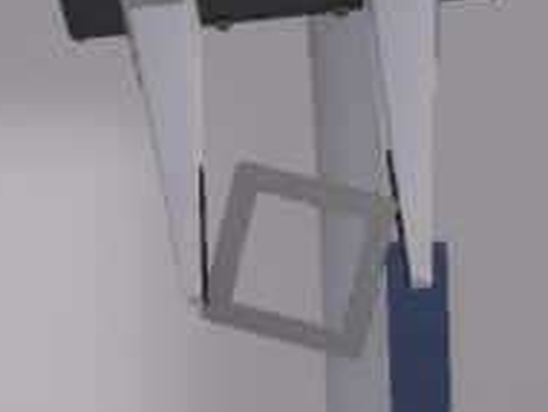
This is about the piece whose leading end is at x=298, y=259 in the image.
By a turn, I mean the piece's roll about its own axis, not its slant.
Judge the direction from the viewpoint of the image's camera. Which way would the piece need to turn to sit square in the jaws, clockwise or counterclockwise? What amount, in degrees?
Counterclockwise, 19°
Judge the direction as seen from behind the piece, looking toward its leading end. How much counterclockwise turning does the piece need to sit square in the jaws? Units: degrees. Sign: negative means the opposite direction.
-19
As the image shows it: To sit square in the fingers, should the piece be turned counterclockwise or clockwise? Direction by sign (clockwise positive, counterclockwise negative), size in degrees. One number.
-19
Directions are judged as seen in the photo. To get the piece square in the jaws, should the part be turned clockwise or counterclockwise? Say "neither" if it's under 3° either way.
Counterclockwise
